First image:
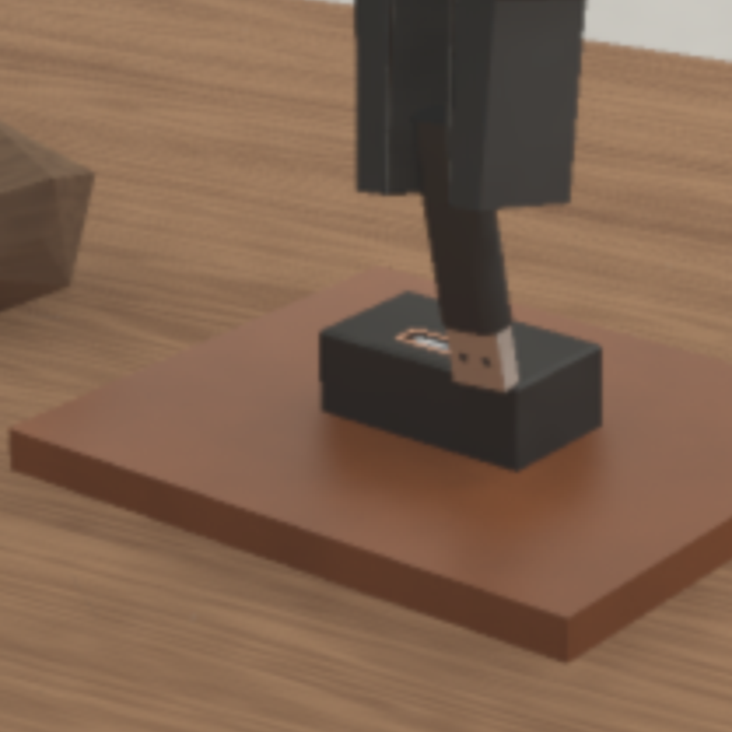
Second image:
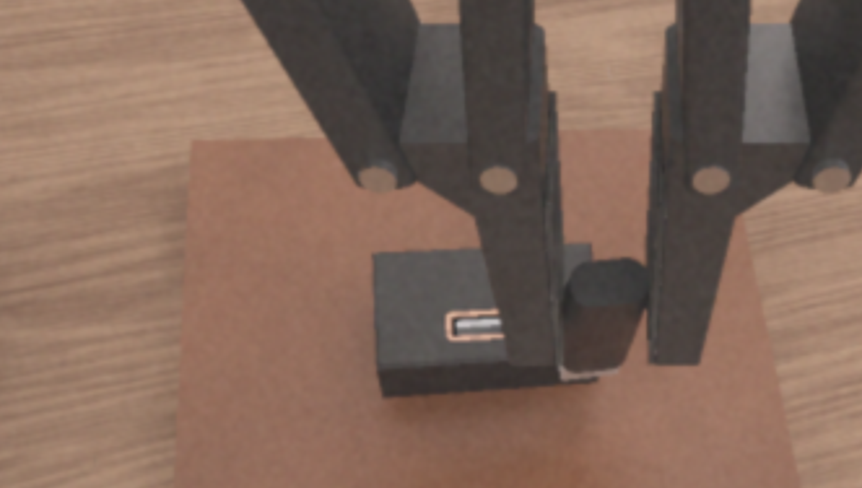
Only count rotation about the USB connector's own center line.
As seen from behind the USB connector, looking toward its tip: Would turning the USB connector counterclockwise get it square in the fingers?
No

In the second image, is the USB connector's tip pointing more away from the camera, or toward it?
Away

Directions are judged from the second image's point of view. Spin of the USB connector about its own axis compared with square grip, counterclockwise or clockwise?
Counterclockwise

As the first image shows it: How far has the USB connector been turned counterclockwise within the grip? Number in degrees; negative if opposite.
8
